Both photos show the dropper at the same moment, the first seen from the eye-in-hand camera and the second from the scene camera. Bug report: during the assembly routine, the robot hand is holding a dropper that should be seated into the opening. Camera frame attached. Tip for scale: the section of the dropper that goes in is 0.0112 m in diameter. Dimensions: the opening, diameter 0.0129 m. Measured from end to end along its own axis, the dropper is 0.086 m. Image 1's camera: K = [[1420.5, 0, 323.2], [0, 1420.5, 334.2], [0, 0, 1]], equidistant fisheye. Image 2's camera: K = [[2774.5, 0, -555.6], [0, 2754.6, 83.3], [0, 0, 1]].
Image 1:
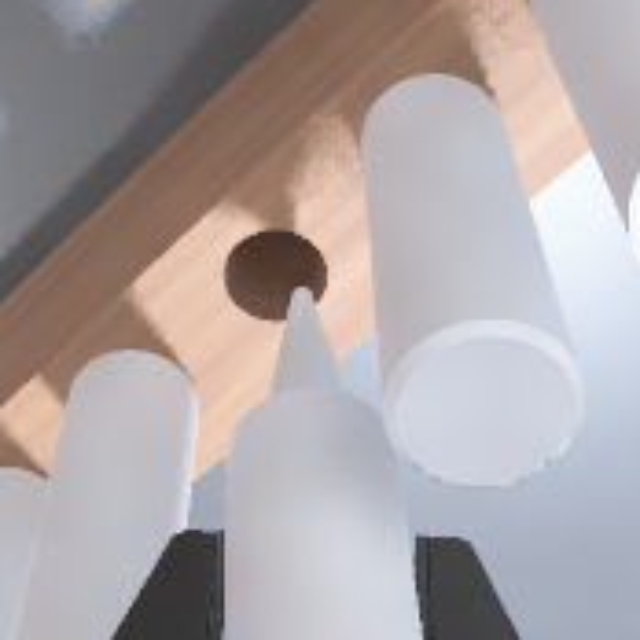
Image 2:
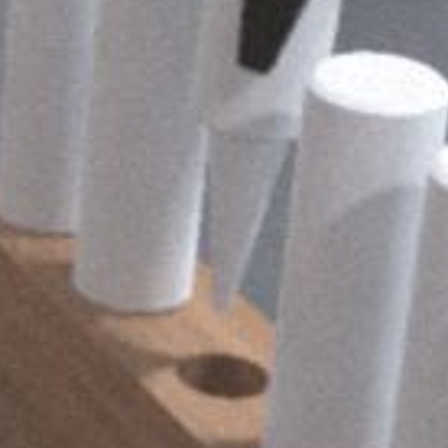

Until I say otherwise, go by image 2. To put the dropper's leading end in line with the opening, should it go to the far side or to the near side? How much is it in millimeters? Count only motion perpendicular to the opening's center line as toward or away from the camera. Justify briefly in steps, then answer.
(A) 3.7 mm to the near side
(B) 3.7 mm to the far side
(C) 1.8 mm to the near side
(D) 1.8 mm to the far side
Image 2: tip at (220, 309), opening at (223, 375)
Image 1: tip at (301, 295), opening at (275, 276)
Let g be the gap along the axis, d the offset away from image 2's camera, and s the offset to the right in image 2
s ≈ -1.4 mm
In image 2 it looks 9.1 mm out along the axis: 0.87 g + 0.49 d = 9.1
In image 1 it looks 3.2 mm across the axis (right is positive): 0.97 d + 0.25 s = 3.2
Solving: g = 8.4 mm, d = 3.7 mm
So: A
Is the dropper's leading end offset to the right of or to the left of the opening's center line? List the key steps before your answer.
Tip at (220, 309), opening at (223, 375)
Gap along the axis ≈ 8.4 mm
Pushed straight in, it lands at (214, 361)
Its miss has a component of 10.3 px left
Scale that way ≈ 7.44 px/mm
Offset = 10.3 / 7.44 = 1.4 mm
So: left
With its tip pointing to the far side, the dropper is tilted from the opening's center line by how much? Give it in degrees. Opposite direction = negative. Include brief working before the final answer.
If it were straight, the dropper would be seen about 62° from end-on
It's seen about 64° from end-on
Its rear end leans 64 - 62 = 2° to the far side, so its tip points to the near side
So: -2
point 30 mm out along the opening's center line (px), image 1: (270, 414)
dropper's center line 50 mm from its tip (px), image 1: (320, 595)
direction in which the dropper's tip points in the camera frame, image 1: [-0.04, -0.56, 0.83]
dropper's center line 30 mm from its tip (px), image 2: (253, 114)
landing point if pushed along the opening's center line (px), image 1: (302, 261)
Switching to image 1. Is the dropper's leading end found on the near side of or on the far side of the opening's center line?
near side
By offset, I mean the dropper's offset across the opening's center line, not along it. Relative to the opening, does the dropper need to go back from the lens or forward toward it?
Back from the lens, 2.2 mm.
